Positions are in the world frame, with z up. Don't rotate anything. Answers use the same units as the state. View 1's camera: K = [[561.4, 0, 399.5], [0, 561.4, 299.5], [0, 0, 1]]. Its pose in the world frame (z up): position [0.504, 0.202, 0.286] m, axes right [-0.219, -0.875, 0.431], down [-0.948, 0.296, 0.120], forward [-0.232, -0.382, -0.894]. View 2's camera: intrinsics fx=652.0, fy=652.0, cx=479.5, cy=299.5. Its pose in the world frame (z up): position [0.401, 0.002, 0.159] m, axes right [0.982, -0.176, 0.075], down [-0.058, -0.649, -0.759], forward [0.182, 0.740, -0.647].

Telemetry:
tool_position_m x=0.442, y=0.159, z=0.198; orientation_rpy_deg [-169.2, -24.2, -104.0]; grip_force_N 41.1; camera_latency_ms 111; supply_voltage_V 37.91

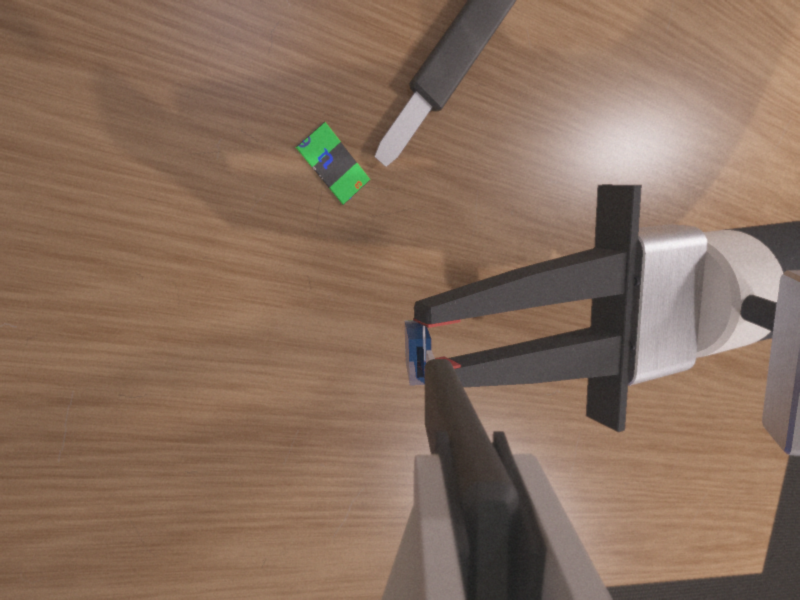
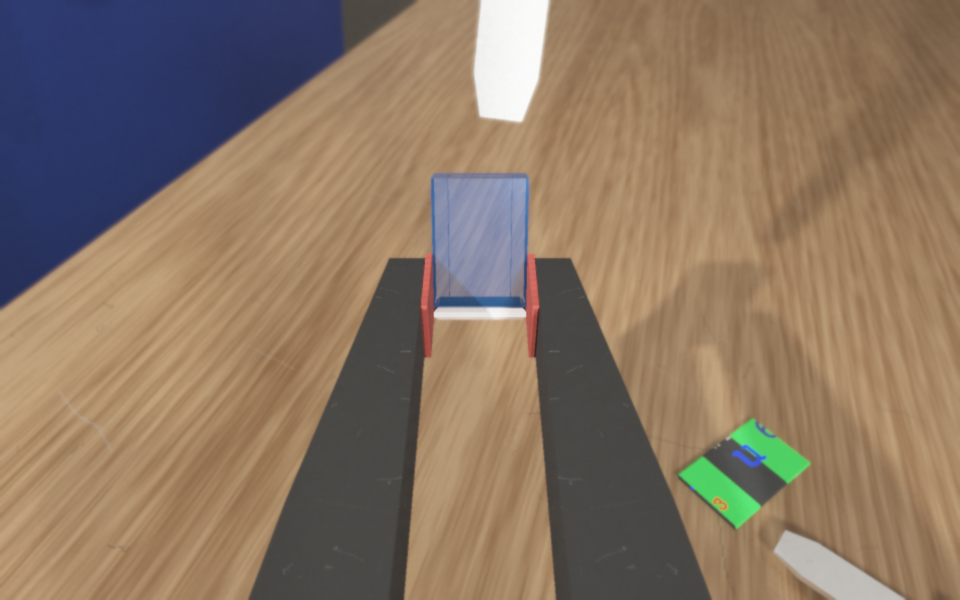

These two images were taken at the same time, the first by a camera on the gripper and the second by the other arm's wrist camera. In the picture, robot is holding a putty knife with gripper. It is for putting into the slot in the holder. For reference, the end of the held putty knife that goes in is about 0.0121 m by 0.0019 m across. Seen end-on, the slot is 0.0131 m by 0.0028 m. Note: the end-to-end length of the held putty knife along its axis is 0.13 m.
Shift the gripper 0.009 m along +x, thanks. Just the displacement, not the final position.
x=0.009, y=0.000, z=0.000
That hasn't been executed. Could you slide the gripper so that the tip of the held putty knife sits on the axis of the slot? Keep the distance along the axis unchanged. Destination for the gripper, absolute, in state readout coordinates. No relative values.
x=0.438, y=0.161, z=0.197
